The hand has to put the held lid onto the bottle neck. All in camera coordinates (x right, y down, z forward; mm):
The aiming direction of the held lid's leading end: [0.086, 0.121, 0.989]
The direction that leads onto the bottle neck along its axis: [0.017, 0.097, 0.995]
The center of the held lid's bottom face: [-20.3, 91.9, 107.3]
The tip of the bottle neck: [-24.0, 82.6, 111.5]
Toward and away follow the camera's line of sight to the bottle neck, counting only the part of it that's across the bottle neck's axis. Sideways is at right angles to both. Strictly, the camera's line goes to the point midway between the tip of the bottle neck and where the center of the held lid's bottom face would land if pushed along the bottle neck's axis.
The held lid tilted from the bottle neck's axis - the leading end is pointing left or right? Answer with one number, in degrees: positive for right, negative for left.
4
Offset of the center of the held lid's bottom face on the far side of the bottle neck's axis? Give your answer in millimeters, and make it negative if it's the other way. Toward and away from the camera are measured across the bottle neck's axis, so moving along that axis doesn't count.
8.0
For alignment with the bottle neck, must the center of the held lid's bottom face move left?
Yes
